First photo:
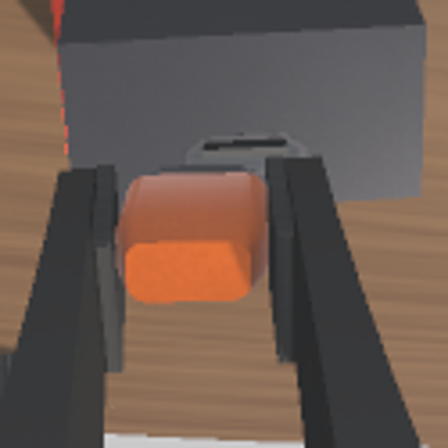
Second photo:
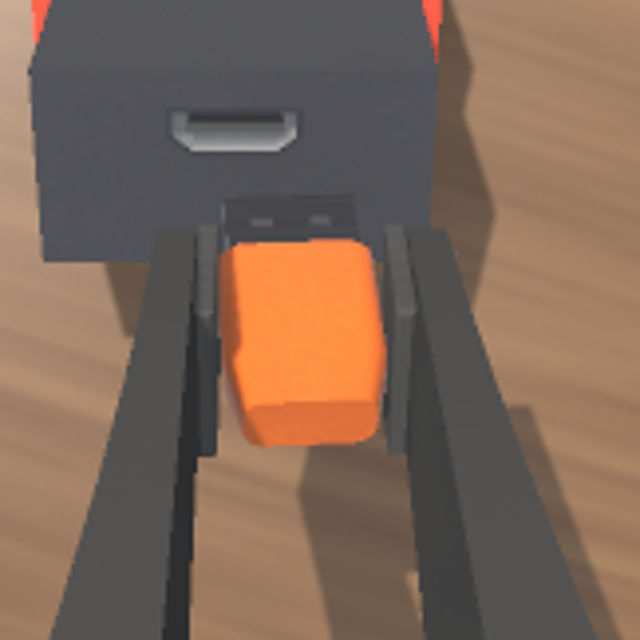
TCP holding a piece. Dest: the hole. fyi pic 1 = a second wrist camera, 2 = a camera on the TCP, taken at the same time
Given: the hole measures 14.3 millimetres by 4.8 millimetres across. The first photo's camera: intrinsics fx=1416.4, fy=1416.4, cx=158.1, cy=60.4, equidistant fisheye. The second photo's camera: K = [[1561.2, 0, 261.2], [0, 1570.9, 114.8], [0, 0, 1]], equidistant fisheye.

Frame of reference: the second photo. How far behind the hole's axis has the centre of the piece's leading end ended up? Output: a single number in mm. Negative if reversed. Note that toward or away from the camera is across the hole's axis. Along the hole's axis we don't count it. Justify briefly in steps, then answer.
The second photo: leading end at (287, 209), hole at (234, 132)
The first photo: leading end at (201, 182), hole at (245, 155)
Let g be the gap along the axis, d the offset away from the second photo's camera, and s the offset to the right in the second photo
s ≈ 5.9 mm
In the second photo it looks 8.2 mm out along the axis: 0.45 g + 0.89 d - 0.03 s = 8.2
In the first photo it looks 2.6 mm out along the axis: 0.5 g - 0.86 d - 0.06 s = 2.6
Solving: g = 11.8 mm, d = 3.4 mm
=> 3.4

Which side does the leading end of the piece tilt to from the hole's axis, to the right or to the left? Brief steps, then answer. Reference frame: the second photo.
Leading end at (287, 209)
20 mm back along its center line: (302, 346)
If it were straight, that would be at (290, 311)
The difference has a component of 12.3 px to the right
At about 10.1 px/mm, that's 12.3 / 10.1 = 1.2 mm
Its back end leans asin(1.2 / 20) = 3° that way, so its leading end points to the left
=> Left

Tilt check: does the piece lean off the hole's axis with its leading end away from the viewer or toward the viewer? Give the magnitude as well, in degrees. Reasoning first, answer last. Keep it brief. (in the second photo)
Leading end at (287, 209)
20 mm back along its center line: (302, 346)
If it were straight, that would be at (290, 311)
The difference has a component of 38.7 px away from the viewer
At about 8.4 px/mm, that's 38.7 / 8.4 = 4.6 mm
Its back end leans asin(4.6 / 20) = 13° that way, so its leading end points toward the viewer
=> 13° toward

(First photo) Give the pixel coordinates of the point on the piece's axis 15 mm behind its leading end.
(195, 223)

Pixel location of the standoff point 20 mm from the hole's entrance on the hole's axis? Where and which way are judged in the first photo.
(254, 240)

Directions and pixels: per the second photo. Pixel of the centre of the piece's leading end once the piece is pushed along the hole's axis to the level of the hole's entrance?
(286, 158)

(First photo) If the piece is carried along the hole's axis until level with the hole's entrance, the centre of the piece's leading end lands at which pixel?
(199, 135)

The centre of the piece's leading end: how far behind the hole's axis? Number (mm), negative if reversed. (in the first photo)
-3.7
